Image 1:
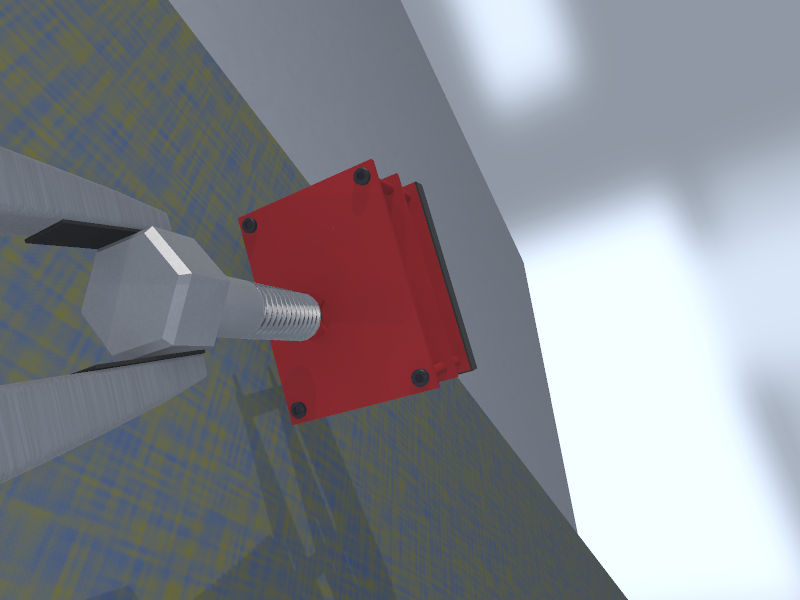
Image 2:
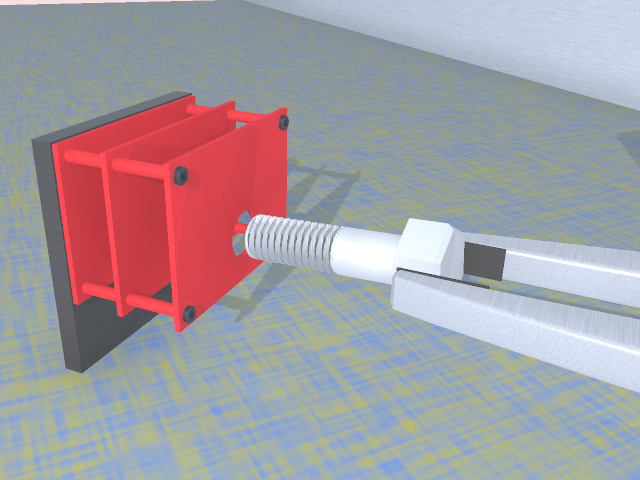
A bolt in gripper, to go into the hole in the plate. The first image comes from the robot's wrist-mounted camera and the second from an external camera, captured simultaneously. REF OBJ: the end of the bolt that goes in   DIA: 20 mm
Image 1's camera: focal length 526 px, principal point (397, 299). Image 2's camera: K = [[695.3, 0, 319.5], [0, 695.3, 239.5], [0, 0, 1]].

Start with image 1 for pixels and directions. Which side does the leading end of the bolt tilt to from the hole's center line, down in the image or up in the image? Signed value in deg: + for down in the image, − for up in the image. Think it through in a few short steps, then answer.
Leading end at (300, 317)
50 mm back along its center line: (222, 306)
If it were straight, that would be at (215, 324)
The difference has a component of 16.8 px up in the image
At about 3.17 px/mm, that's 16.8 / 3.17 = 5.3 mm
Its back end leans asin(5.3 / 50) = 6° that way, so its leading end points down in the image
Final answer: +6

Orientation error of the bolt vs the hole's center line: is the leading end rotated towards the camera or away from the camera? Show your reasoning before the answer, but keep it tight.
Leading end at (300, 317)
50 mm back along its center line: (222, 306)
If it were straight, that would be at (215, 324)
The difference has a component of 7.7 px towards the camera
At about 2.55 px/mm, that's 7.7 / 2.55 = 3.0 mm
Its back end leans asin(3.0 / 50) = 3° that way, so its leading end points away from the camera
Final answer: away

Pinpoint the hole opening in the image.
(307, 316)

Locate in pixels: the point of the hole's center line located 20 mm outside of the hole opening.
(280, 318)

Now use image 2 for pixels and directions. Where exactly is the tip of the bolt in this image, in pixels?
(256, 236)

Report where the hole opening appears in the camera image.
(244, 233)

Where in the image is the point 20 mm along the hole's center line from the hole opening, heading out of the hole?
(286, 242)

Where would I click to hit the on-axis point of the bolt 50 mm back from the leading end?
(362, 254)

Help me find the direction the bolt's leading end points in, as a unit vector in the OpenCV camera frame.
[-0.88, -0.14, 0.46]

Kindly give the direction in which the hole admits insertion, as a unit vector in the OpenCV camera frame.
[-0.92, -0.19, 0.35]

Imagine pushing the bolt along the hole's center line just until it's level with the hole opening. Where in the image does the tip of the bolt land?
(244, 233)

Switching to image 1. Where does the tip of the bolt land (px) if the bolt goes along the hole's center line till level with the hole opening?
(308, 316)
